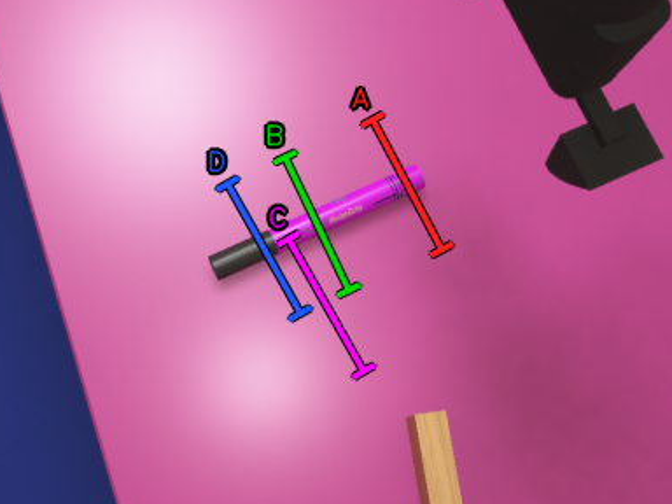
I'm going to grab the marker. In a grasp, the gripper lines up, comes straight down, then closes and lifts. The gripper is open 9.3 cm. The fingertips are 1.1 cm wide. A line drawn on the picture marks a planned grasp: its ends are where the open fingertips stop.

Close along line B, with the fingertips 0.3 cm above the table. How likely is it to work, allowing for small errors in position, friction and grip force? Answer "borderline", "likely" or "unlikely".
likely
